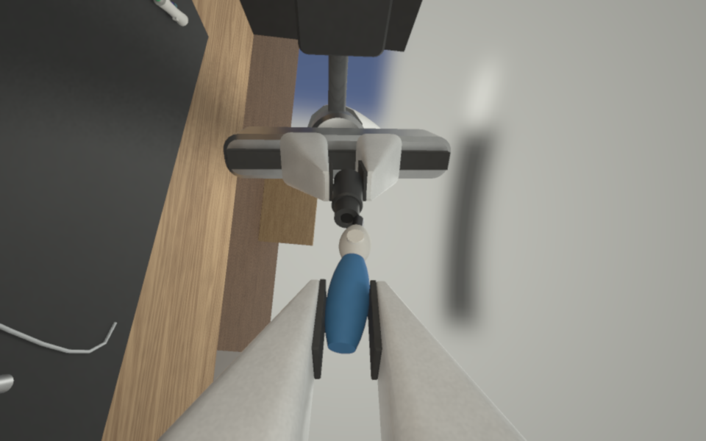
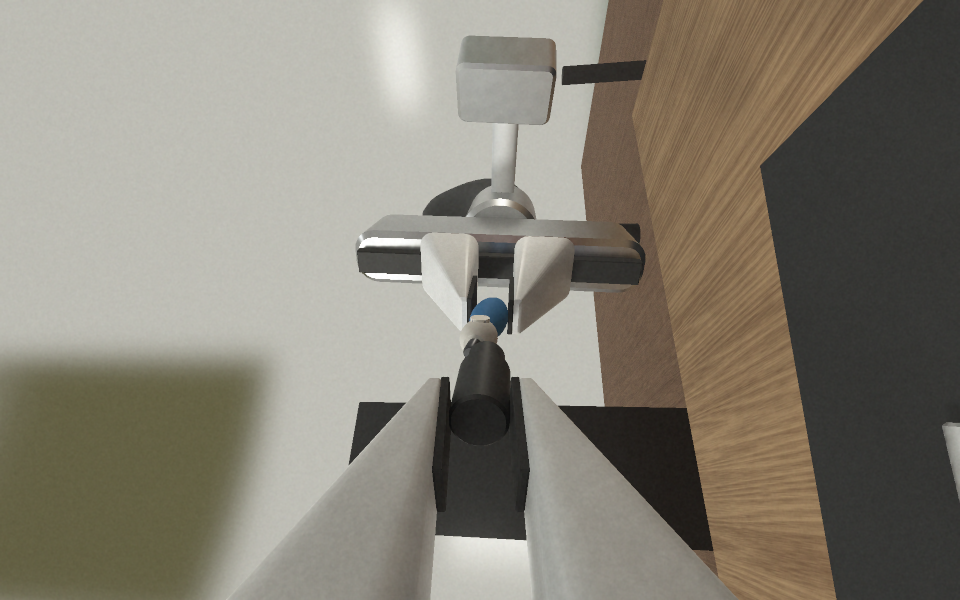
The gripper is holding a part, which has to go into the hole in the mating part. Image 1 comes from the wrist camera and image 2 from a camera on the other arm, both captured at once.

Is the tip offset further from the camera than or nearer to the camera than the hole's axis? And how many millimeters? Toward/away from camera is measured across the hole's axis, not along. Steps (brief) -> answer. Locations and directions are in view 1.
View 1: tip at x=358, y=218, hole at x=346, y=218
View 2: tip at x=470, y=353, hole at x=486, y=357
Let g be the gap along the axis, d the offset away from view 1's camera, and s the offset to the right in view 1
s ≈ 4.6 mm
In view 1 it looks -0.2 mm out along the axis: 0.63 g + 0.78 d - 0.02 s = -0.2
In view 2 it looks 0.4 mm out along the axis: 0.48 g - 0.88 d - 0.05 s = 0.4
Solving: g = 0.4 mm, d = -0.5 mm
Final answer: nearer, 0.5 mm
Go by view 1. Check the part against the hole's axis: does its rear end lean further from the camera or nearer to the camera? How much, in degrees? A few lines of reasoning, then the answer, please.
If it were straight, the part would be seen about 39° from end-on
It's seen about 45° from end-on
Its rear end leans 45 - 39 = 6° further from the camera, so its tip points nearer to the camera
Final answer: further, 6°
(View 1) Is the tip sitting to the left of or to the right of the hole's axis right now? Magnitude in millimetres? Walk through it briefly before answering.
Tip at x=358, y=218, hole at x=346, y=218
Gap along the axis ≈ 0.4 mm
Pushed straight in, it lands at x=358, y=217
Its miss has a component of 11.8 px to the right
Scale that way ≈ 2.59 px/mm
Offset = 11.8 / 2.59 = 4.6 mm
Final answer: right, 4.6 mm
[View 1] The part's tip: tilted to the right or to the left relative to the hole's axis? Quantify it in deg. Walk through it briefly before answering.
Tip at x=358, y=218
30 mm back along its center line: x=349, y=285
If it were straight, that would be at x=360, y=279
The difference has a component of 10.1 px to the left
At about 3.23 px/mm, that's 10.1 / 3.23 = 3.1 mm
Its rear end leans asin(3.1 / 30) = 6° that way, so its tip points to the right
Final answer: right, 6°
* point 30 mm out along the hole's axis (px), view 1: x=345, y=279
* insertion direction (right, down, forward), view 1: [0.01, -0.63, 0.77]
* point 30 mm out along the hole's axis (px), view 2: x=492, y=315
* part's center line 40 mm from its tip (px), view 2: x=491, y=314
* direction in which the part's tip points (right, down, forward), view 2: [-0.18, 0.24, -0.95]
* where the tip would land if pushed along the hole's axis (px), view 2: x=470, y=354
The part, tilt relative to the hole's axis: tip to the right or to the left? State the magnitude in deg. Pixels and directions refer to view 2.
left, 7°
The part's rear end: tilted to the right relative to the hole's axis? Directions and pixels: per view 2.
yes
